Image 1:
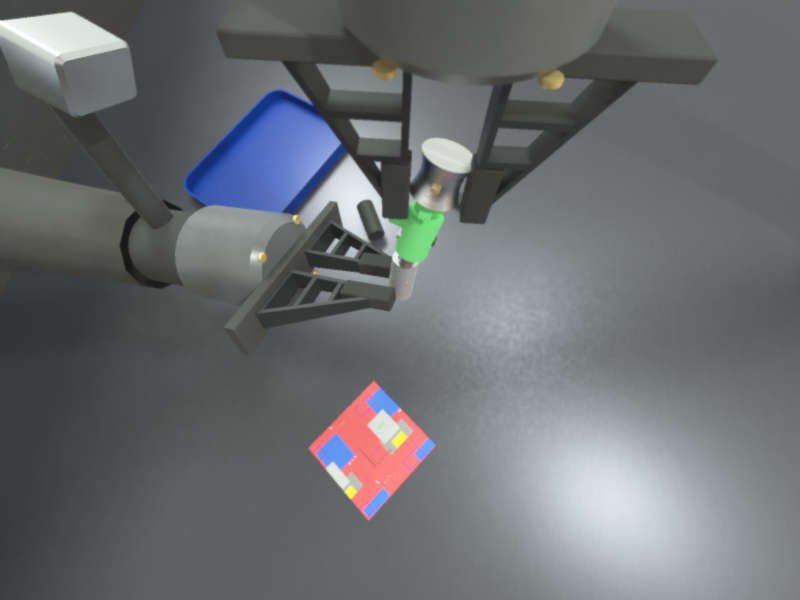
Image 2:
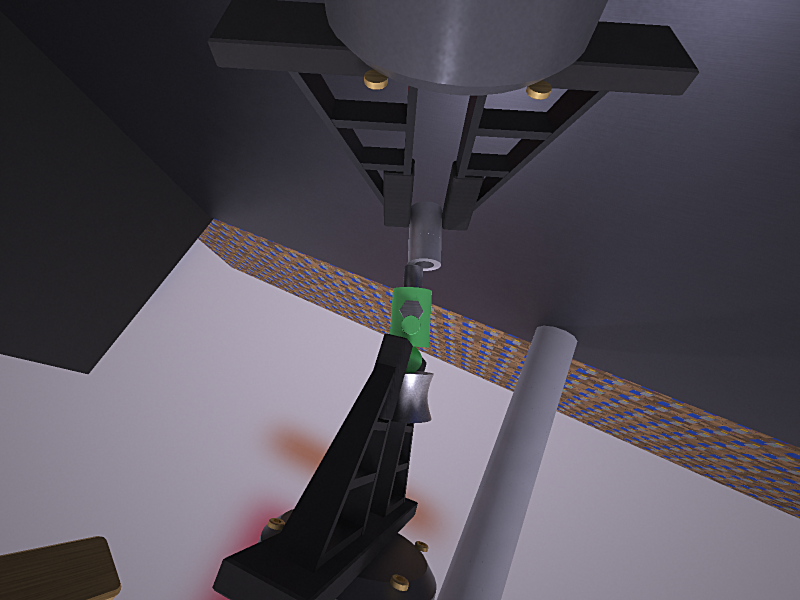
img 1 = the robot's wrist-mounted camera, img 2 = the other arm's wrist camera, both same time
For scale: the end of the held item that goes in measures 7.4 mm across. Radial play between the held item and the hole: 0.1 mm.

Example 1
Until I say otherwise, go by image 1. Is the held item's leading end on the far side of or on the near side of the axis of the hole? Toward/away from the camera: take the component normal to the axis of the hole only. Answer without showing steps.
near side
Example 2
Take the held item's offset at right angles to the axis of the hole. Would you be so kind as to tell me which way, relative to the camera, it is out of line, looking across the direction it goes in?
Toward the camera
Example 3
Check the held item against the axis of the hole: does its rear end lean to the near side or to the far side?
near side
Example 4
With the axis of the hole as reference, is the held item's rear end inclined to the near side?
yes
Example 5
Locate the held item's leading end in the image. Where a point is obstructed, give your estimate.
(405, 263)
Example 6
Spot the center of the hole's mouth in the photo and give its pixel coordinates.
(405, 258)
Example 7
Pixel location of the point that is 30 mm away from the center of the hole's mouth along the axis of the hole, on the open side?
(416, 205)
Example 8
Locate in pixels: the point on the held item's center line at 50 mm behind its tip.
(442, 171)
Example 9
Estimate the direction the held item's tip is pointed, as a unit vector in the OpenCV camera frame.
[-0.25, 0.57, 0.78]
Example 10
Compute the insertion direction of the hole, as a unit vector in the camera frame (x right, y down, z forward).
[-0.13, 0.64, 0.76]
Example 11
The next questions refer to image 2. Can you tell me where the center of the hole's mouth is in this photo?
(424, 264)
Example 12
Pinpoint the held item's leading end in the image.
(413, 266)
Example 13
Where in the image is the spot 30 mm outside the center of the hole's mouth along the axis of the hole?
(422, 341)
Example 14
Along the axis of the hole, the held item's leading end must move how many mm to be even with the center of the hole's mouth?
0.6 mm
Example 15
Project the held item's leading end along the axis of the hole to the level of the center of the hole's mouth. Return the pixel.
(413, 265)
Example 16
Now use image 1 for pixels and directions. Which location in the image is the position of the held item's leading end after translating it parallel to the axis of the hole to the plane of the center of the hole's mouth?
(405, 264)
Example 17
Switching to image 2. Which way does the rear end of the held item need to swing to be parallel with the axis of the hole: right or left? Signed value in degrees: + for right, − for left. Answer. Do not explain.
1
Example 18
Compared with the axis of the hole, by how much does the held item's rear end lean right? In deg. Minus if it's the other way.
-1
